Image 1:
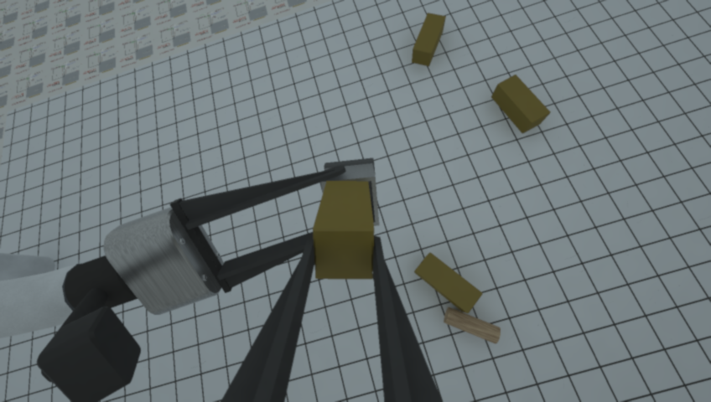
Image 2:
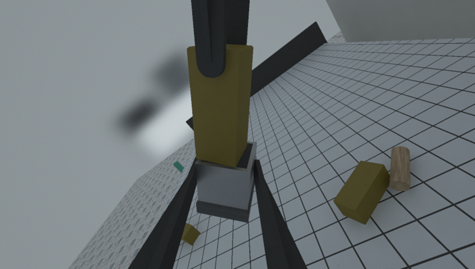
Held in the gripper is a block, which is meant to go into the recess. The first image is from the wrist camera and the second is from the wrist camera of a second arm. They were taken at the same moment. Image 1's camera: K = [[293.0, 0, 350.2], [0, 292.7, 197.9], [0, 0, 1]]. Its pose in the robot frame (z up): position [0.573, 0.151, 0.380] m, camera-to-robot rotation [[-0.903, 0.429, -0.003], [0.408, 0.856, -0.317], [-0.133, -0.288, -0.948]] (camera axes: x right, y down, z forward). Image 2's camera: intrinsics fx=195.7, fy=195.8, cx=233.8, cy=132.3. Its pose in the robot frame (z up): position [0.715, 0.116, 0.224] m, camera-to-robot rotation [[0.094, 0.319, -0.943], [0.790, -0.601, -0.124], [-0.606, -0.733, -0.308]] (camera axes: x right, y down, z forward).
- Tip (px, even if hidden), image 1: (347, 199)
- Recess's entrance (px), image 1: (350, 204)
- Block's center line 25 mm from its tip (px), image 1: (346, 213)
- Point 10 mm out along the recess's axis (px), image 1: (350, 209)
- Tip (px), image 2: (223, 152)
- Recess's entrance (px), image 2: (228, 151)
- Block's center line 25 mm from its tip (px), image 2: (222, 123)
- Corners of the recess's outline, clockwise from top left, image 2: (214, 138), (253, 143), (246, 168), (200, 161)
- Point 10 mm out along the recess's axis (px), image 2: (228, 141)
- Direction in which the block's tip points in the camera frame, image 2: [-0.02, 0.88, 0.48]
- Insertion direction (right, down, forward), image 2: [-0.02, 0.88, 0.48]
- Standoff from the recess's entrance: 0 mm
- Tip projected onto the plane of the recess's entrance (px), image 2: (223, 152)
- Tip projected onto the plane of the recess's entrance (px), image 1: (347, 199)

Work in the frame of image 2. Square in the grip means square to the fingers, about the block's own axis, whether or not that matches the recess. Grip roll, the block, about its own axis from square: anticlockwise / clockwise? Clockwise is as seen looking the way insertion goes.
Anticlockwise

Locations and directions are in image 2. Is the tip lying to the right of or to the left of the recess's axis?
Left

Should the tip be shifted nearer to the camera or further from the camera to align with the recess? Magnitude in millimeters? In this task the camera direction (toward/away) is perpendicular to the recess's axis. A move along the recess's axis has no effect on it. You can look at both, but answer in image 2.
1 mm further

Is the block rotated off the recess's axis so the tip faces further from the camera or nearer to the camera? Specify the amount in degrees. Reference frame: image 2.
0°

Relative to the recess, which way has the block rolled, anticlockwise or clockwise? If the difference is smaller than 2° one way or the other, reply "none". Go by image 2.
Clockwise

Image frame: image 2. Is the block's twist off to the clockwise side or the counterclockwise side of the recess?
clockwise
